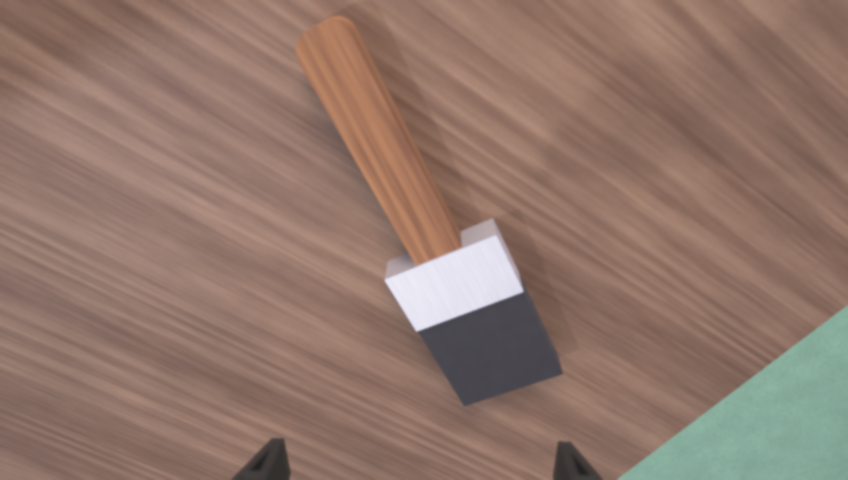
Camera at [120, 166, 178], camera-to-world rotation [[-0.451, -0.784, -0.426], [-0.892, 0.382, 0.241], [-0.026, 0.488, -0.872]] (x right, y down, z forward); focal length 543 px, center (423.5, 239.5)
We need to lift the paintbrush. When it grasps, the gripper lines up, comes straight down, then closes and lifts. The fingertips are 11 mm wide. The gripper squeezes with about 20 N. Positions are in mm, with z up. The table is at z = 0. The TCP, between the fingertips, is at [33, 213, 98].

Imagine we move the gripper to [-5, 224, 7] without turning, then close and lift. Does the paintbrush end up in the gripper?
No

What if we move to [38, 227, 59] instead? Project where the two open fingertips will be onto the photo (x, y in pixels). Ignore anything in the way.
[272, 344] and [477, 346]

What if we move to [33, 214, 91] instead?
[293, 431] and [547, 434]

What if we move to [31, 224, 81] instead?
[271, 418] and [503, 420]

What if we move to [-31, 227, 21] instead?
[397, 403] and [543, 405]
